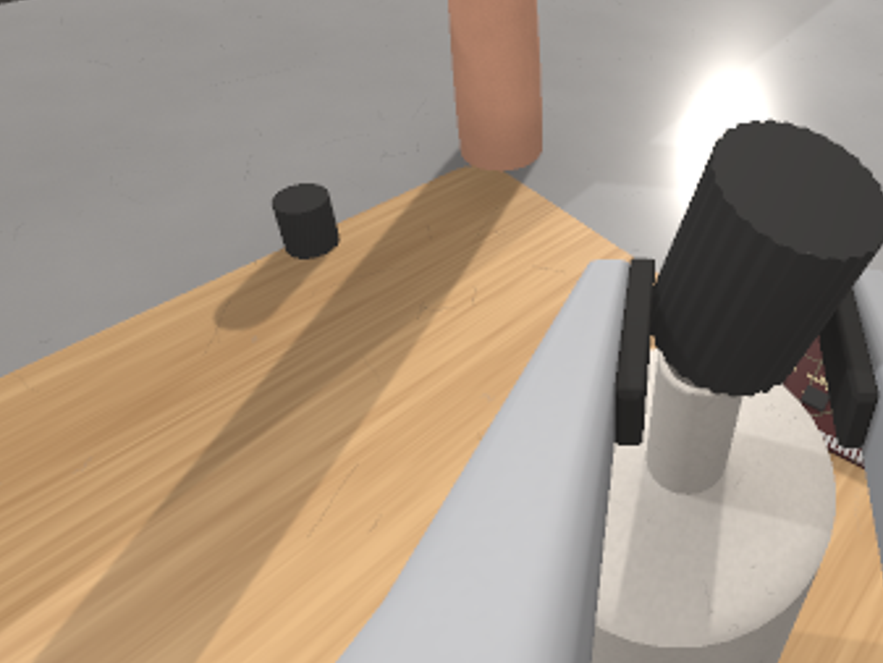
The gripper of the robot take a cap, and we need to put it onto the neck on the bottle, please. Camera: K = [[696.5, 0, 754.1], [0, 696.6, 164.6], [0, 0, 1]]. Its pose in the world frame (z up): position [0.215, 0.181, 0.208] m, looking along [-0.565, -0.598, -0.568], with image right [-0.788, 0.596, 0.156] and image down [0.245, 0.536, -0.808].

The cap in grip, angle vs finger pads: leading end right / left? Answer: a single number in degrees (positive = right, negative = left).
-14.1

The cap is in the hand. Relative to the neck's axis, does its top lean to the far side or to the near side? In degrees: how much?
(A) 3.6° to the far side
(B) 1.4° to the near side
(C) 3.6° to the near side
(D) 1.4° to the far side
C

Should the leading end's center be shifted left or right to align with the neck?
Left

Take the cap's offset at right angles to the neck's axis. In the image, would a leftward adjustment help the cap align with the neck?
Yes

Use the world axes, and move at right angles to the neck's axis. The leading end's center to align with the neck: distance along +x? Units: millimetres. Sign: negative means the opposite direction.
-2.0

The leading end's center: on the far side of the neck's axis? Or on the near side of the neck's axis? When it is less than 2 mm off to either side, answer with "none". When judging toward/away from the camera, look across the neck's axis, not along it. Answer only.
Near side

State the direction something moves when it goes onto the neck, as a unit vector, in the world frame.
[0.00, 0.00, -1.00]

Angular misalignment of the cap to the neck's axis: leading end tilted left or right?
Left

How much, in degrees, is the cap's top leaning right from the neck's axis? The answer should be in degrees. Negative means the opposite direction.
12.0

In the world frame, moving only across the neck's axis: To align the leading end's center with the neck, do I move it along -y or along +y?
-y

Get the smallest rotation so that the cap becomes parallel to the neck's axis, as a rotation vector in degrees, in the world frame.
[11, 6, 0]
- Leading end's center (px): [725, 323]
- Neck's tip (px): [704, 357]
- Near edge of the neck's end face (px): [696, 395]
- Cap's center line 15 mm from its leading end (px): [784, 217]
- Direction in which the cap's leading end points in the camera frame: [-0.35, 0.72, 0.60]

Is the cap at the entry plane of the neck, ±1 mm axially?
No
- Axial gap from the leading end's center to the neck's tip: 11.0 mm
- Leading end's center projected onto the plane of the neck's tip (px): [711, 394]
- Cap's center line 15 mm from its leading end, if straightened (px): [749, 200]
